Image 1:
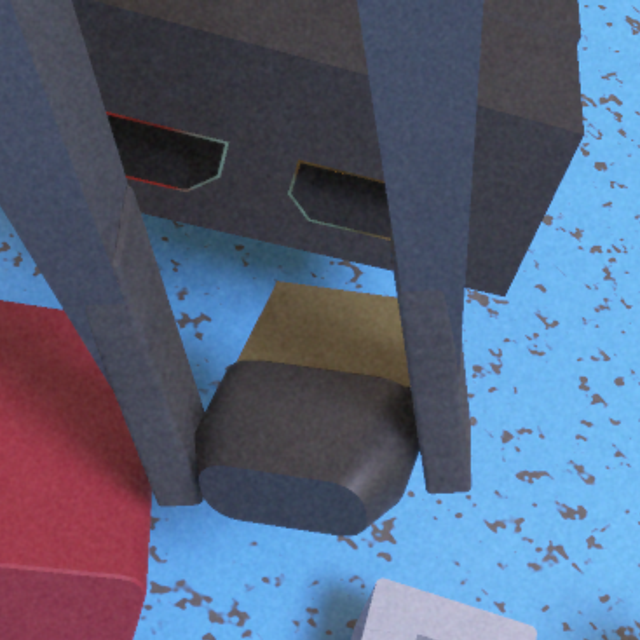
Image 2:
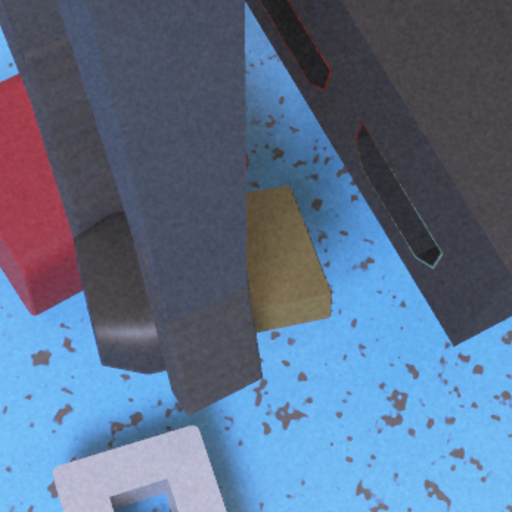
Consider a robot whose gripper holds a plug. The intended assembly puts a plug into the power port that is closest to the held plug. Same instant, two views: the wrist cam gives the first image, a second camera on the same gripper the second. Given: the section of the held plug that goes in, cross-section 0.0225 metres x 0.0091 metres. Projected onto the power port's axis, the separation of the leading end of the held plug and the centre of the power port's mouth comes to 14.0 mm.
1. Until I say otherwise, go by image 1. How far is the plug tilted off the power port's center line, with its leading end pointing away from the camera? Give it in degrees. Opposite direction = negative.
+3
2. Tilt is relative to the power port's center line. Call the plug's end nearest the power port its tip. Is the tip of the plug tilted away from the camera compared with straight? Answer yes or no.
yes
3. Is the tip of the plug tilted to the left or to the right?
The tip is tilted to the right.
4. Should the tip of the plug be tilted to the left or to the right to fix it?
The tip should be tilted to the left.
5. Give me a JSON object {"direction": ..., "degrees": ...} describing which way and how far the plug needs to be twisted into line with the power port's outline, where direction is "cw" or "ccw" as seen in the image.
{"direction": "cw", "degrees": 22}
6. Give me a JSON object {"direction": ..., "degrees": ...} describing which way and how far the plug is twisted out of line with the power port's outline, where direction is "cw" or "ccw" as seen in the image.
{"direction": "ccw", "degrees": 22}
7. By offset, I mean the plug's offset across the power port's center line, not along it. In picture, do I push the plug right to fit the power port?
Yes
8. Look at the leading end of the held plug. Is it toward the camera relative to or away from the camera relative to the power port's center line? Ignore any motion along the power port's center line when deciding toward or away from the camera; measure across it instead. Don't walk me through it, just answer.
away
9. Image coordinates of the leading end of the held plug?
(363, 317)
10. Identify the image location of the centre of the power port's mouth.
(376, 208)
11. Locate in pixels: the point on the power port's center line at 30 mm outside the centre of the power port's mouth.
(369, 376)
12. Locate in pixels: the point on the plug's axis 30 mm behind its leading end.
(291, 481)
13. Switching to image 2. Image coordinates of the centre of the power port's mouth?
(395, 200)
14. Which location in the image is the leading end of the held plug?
(310, 257)
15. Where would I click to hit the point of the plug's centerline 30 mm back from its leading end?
(109, 296)
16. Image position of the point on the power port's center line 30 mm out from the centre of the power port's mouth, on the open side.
(217, 285)
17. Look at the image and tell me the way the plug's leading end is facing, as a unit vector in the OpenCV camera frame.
[0.95, -0.20, 0.26]
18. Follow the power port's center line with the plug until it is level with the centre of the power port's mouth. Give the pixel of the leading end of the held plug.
(388, 220)
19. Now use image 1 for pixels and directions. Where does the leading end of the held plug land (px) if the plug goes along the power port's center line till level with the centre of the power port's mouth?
(366, 242)
